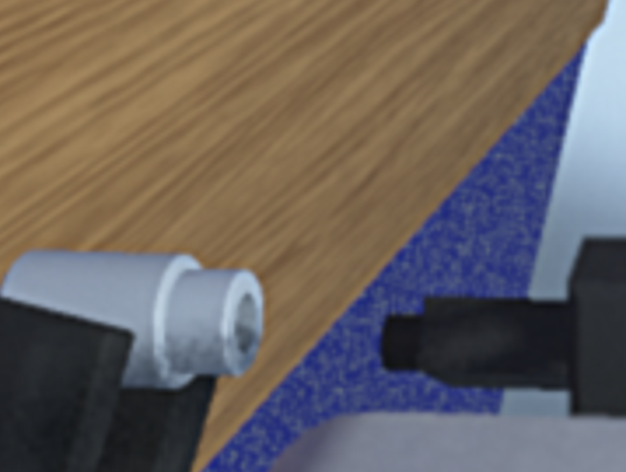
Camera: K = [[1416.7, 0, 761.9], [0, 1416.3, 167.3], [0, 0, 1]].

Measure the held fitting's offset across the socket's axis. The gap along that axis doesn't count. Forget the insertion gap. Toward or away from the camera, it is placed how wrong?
Too much toward the camera
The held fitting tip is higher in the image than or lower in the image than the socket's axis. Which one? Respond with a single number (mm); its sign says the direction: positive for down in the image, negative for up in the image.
1.6
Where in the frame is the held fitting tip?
(387, 341)
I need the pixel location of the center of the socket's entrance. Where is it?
(245, 322)
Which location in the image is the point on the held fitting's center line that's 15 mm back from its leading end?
(527, 346)
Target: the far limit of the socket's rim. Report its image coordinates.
(256, 323)
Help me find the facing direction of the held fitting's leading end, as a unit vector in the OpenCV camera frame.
[-1.00, -0.03, 0.00]
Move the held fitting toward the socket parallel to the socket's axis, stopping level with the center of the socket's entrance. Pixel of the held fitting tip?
(234, 337)
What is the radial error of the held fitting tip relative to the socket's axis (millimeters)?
3.5 mm
